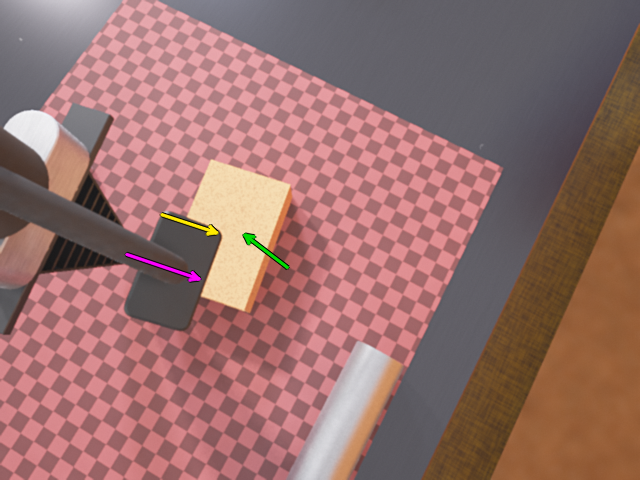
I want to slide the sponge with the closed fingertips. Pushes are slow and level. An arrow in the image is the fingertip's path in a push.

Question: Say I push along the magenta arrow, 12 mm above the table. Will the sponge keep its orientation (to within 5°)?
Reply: No.
